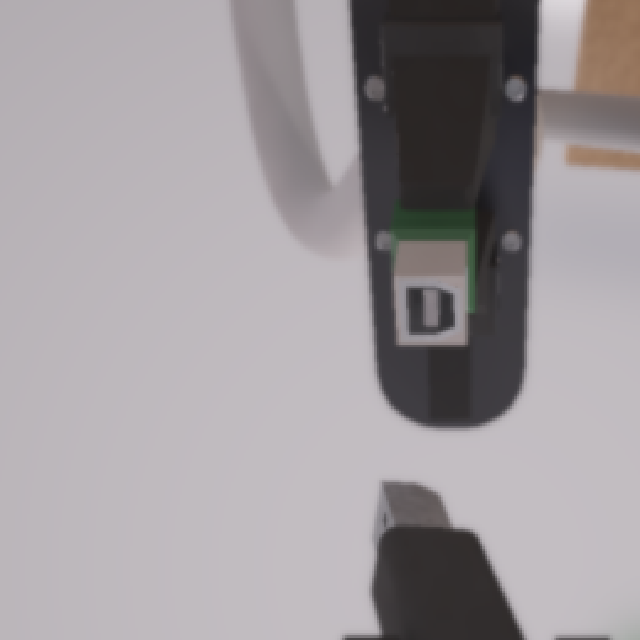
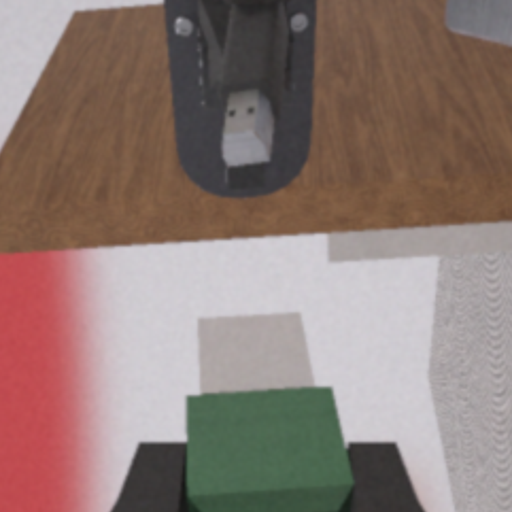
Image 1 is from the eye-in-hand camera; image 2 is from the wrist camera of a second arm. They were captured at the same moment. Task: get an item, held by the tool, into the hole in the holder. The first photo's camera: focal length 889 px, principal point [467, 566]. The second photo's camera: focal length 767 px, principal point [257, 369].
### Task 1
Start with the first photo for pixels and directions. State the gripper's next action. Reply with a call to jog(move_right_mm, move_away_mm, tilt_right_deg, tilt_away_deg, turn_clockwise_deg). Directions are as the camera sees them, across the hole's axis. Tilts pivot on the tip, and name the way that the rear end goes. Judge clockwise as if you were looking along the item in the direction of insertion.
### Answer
jog(1.0, 3.0, -13, 11, -13)
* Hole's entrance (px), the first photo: [430, 310]
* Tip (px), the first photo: [405, 510]
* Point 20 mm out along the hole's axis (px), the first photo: [425, 374]
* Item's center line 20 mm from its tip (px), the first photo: [439, 607]
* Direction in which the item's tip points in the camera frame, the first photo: [-0.23, -0.54, 0.81]
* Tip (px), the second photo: [243, 149]
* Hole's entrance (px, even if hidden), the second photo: [249, 351]
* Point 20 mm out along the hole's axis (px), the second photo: [239, 261]
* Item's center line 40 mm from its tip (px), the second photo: [260, 20]
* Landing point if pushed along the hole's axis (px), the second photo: [274, 354]
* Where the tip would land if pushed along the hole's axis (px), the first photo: [426, 293]
